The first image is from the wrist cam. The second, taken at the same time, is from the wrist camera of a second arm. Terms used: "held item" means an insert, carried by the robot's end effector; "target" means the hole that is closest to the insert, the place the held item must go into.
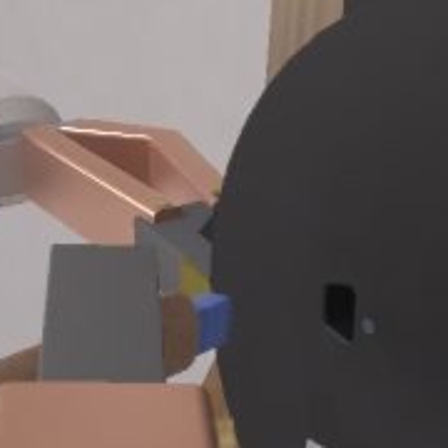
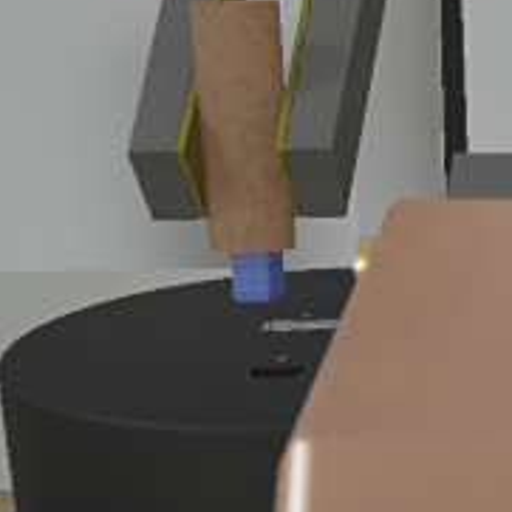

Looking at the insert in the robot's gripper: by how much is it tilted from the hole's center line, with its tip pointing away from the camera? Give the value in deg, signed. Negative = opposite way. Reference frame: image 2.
-2
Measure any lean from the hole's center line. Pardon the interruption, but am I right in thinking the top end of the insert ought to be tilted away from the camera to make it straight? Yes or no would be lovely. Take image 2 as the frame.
No
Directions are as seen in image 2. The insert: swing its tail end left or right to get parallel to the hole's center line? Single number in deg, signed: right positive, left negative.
0
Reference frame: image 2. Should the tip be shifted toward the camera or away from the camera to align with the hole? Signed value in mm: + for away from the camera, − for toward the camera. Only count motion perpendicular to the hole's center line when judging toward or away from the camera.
9.1
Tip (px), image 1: (218, 314)
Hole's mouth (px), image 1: (337, 310)
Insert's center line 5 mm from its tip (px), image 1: (191, 325)
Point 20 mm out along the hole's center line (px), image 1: (229, 356)
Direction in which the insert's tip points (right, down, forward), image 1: [0.76, -0.29, 0.58]
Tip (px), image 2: (257, 297)
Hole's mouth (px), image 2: (276, 371)
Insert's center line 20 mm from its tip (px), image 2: (246, 156)
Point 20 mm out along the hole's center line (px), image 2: (266, 241)
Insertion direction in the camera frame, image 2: [0.02, 0.96, 0.27]
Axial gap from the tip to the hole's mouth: 13.6 mm
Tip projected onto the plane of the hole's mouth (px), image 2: (264, 389)
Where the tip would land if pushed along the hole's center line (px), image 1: (289, 286)
